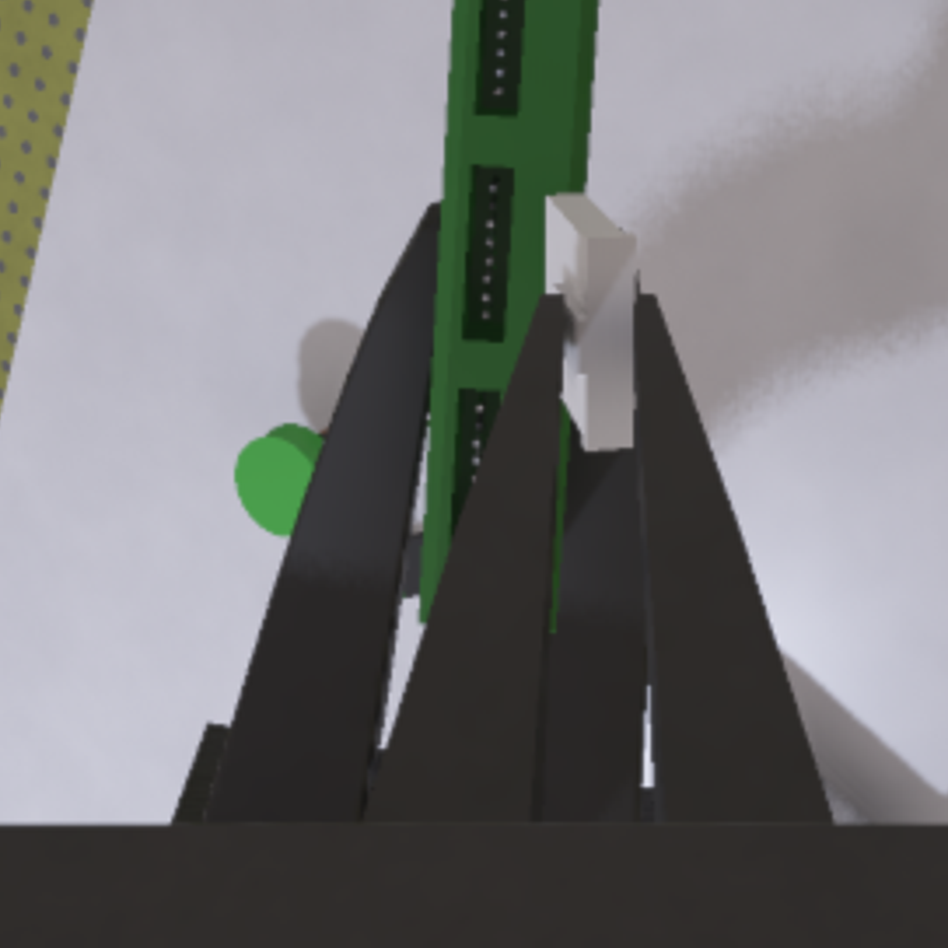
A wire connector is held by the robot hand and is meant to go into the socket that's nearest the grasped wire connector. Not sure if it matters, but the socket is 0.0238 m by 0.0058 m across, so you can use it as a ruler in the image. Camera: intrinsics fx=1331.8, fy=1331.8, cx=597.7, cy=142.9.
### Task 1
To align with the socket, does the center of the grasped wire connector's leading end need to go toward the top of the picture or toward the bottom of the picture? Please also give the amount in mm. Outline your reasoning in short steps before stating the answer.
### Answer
Leading end at [565, 281], socket at [487, 254]
Gap along the axis ≈ 6.8 mm
Pushed straight in, it lands at [566, 269]
Its miss has a component of 15.3 px toward the bottom of the picture
Scale that way ≈ 7.38 px/mm
Offset = 15.3 / 7.38 = 2.1 mm
Final answer: up, 2.1 mm
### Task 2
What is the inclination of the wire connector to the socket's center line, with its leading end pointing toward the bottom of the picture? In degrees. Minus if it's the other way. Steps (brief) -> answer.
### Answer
Leading end at [565, 281]
20 mm back along its center line: [601, 331]
If it were straight, that would be at [560, 322]
The difference has a component of 10.7 px toward the bottom of the picture
At about 8.6 px/mm, that's 10.7 / 8.6 = 1.2 mm
Its tail end leans asin(1.2 / 20) = 3° that way, so its leading end points toward the top of the picture
Final answer: -3
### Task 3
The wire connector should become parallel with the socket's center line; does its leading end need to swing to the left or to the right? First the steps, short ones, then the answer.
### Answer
Leading end at [565, 281]
20 mm back along its center line: [601, 331]
If it were straight, that would be at [560, 322]
The difference has a component of 40.3 px to the right
At about 8.82 px/mm, that's 40.3 / 8.82 = 4.6 mm
Its tail end leans asin(4.6 / 20) = 13° that way, so its leading end points to the left
Final answer: right
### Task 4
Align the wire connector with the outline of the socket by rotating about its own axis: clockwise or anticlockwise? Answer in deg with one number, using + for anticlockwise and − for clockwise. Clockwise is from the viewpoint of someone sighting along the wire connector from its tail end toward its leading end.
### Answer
-4
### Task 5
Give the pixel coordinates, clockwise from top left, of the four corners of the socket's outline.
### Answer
[471, 164], [515, 167], [504, 343], [461, 340]
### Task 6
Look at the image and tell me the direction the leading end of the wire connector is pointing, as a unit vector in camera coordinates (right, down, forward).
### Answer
[-0.23, -0.18, 0.96]
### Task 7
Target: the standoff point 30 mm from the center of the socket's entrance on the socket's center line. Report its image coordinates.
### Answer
[465, 311]
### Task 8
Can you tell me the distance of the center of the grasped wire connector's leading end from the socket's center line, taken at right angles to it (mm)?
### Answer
10.6 mm
